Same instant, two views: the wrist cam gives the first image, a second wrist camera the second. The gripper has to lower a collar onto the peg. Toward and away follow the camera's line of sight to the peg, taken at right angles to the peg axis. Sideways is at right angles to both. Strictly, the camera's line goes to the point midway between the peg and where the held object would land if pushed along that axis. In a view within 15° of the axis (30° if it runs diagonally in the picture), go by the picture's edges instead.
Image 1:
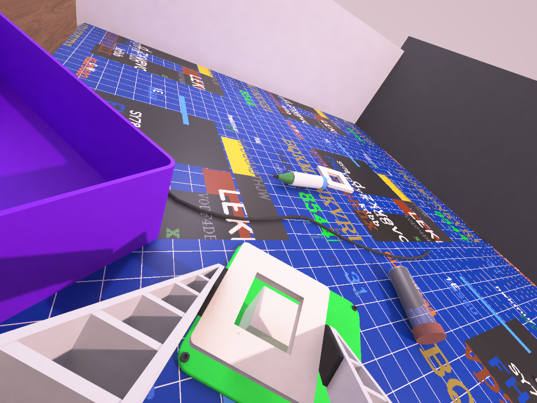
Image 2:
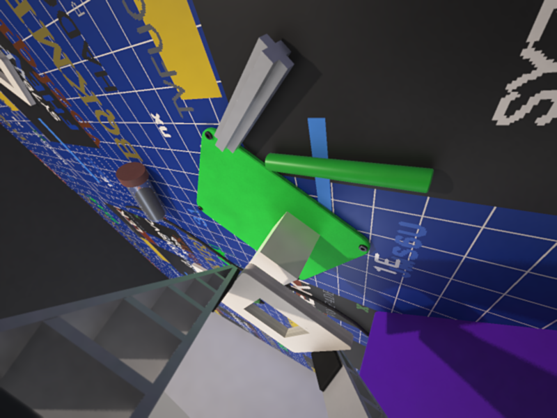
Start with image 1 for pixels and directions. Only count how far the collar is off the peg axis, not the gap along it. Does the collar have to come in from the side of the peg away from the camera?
No
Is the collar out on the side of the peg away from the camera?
No
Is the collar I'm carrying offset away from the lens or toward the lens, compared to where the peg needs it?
It's offset toward the lens.
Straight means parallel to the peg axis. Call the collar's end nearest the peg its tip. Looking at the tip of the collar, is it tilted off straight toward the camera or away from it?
Away
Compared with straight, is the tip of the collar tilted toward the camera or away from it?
The tip is tilted 6° away from the camera.
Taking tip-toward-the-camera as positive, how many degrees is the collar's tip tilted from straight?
-6 degrees
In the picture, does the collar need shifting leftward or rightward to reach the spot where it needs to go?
It needs shifting rightward.
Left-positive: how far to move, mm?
-3.6 mm
